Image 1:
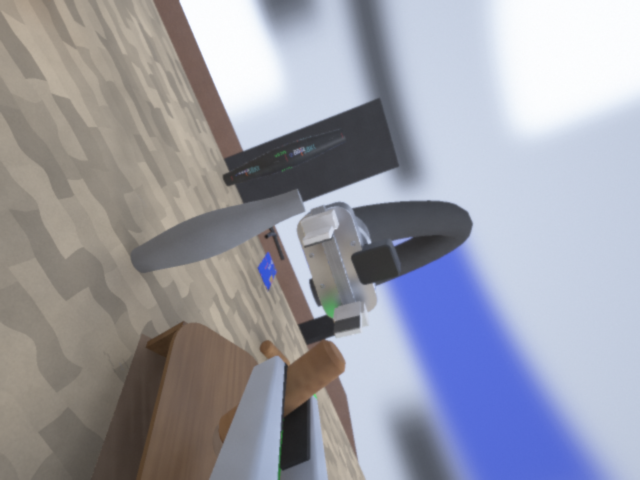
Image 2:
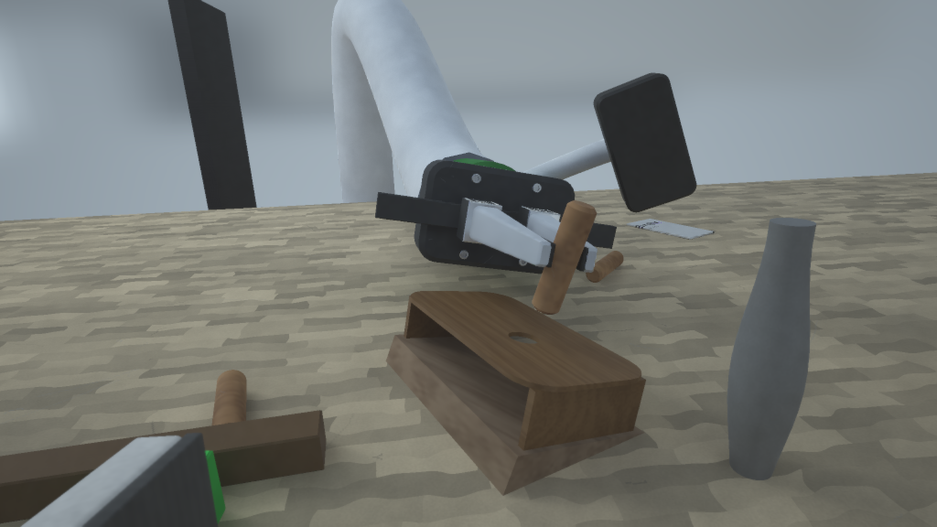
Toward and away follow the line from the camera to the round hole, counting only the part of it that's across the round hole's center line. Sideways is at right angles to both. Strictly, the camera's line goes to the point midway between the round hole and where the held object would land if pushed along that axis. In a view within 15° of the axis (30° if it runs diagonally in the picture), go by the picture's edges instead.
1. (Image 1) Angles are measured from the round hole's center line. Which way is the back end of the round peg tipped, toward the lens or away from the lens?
Away from the lens
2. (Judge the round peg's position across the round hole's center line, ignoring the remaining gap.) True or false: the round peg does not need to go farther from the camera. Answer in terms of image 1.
False
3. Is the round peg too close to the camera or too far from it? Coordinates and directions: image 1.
Too close
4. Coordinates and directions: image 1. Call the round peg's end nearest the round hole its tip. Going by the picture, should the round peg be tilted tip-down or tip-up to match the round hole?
tip-up
